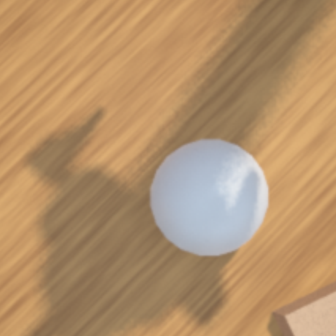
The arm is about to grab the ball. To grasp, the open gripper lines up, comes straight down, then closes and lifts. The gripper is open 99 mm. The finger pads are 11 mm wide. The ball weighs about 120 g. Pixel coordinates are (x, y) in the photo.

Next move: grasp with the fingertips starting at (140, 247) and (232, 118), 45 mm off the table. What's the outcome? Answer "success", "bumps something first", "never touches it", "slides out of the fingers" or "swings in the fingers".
success
